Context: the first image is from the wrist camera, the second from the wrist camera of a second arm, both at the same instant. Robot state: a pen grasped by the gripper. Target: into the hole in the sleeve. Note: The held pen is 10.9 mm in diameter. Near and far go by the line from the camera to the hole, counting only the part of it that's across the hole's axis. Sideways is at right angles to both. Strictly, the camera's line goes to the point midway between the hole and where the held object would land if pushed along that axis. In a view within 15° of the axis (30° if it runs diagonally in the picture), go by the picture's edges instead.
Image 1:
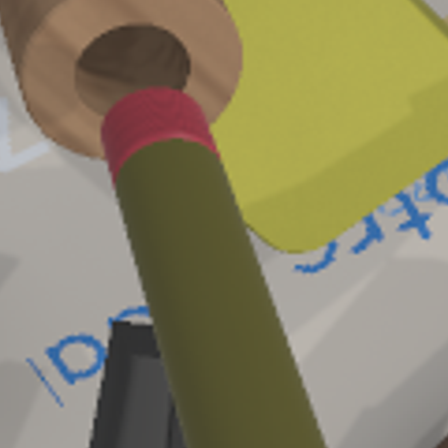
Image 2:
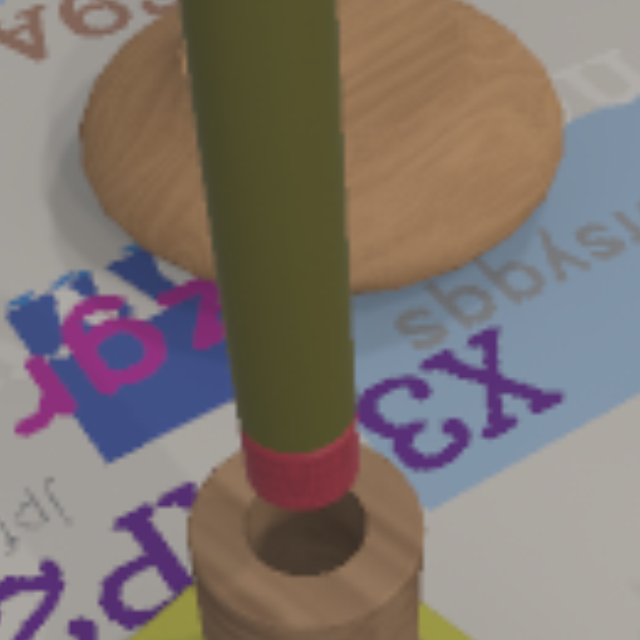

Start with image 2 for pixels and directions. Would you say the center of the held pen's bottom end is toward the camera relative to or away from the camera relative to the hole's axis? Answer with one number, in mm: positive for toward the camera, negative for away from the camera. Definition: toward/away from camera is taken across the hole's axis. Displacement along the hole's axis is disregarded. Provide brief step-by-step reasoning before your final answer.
Image 2: leading end at (303, 470), hole at (305, 524)
Image 1: leading end at (151, 125), hole at (131, 72)
Let g be the gap along the axis, d the offset away from image 2's camera, and s the offset to the right in image 2
s ≈ 0.0 mm
In image 2 it looks 5.1 mm out along the axis: 0.57 g + 0.82 d = 5.1
In image 1 it looks 5.7 mm out along the axis: 0.6 g - 0.74 d + 0.29 s = 5.7
Solving: g = 9.2 mm, d = -0.2 mm
Answer: +0.2

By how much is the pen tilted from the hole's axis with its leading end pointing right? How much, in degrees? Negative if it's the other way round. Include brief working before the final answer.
Leading end at (303, 470)
50 mm back along its center line: (262, 42)
If it were straight, that would be at (288, 39)
The difference has a component of 26.4 px left
At about 14.26 px/mm, that's 26.4 / 14.26 = 1.9 mm
Its rear end leans asin(1.9 / 50) = 2° that way, so its leading end points right
Answer: +2
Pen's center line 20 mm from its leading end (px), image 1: (192, 253)
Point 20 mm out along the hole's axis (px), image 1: (177, 189)
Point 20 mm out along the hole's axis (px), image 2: (299, 395)
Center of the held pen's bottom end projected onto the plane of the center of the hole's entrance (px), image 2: (305, 525)
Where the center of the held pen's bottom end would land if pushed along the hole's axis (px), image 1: (131, 74)
